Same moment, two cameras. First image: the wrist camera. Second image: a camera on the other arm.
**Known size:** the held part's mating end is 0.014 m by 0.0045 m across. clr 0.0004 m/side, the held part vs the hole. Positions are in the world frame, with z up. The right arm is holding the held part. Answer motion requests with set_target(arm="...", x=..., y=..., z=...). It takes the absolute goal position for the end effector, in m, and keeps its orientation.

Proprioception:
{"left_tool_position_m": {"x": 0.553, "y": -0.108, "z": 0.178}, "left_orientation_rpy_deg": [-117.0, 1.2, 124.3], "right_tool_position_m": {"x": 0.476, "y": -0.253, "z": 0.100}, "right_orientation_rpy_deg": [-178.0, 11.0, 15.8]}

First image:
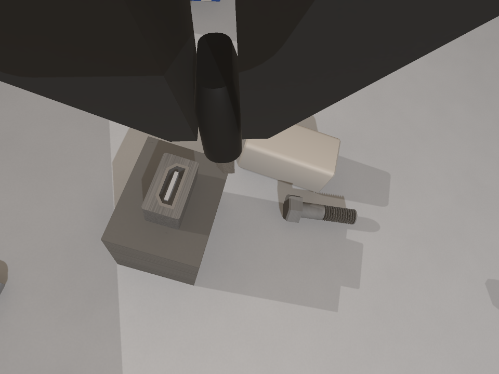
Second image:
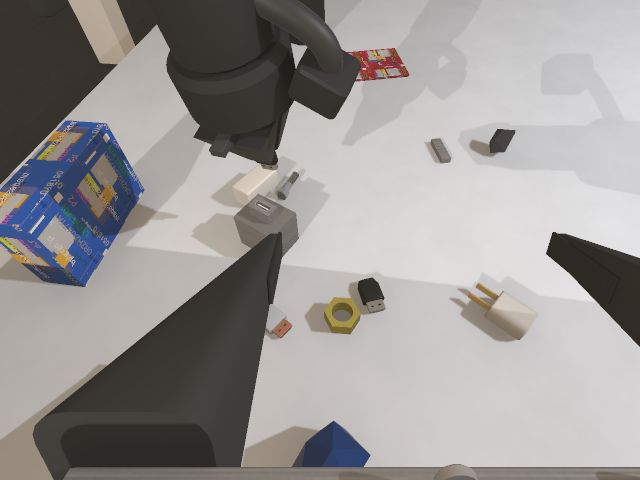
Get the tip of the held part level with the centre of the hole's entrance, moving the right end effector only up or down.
set_target(arm="right", x=0.476, y=-0.253, z=0.067)
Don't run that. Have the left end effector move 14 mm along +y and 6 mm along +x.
set_target(arm="left", x=0.559, y=-0.094, z=0.178)
